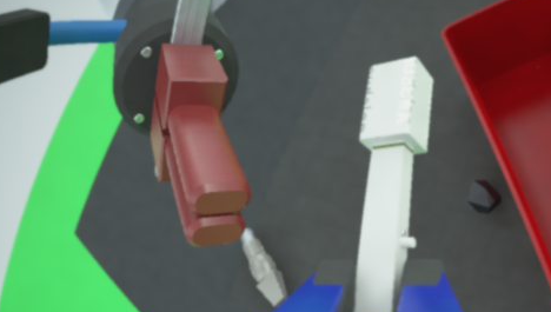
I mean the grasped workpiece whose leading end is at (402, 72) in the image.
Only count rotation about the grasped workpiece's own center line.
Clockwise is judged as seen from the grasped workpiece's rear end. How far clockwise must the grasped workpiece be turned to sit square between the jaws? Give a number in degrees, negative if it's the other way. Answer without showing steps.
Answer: 18.9

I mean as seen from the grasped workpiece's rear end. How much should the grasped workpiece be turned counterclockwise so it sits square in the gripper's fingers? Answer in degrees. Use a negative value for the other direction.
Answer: -18.9
